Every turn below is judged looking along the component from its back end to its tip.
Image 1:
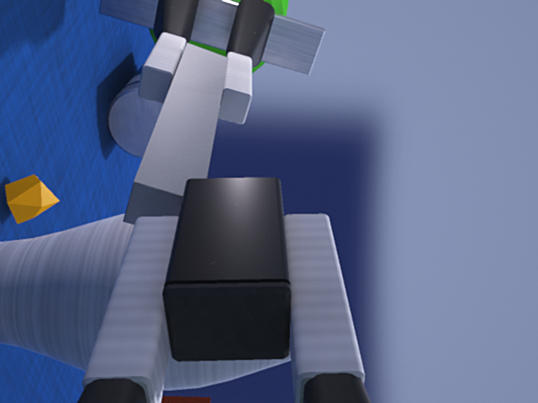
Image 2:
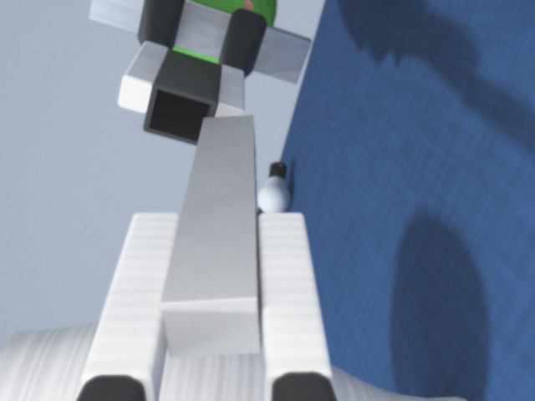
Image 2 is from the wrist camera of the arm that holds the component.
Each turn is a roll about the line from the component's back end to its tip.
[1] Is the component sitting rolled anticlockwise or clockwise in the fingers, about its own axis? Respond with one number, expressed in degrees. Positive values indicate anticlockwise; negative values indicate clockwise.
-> 4
